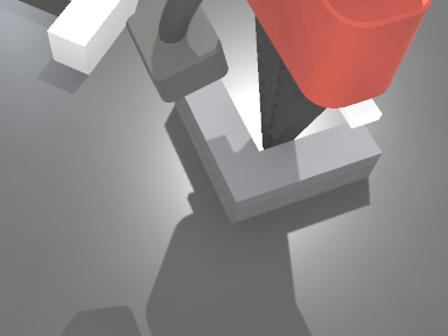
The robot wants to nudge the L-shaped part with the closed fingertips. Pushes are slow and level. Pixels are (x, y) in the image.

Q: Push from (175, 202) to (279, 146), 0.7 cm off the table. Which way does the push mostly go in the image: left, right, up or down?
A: right

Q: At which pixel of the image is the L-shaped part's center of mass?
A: (260, 151)

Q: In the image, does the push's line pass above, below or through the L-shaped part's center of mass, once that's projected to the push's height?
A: Through it

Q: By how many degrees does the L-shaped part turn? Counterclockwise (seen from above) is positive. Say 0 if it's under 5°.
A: 0
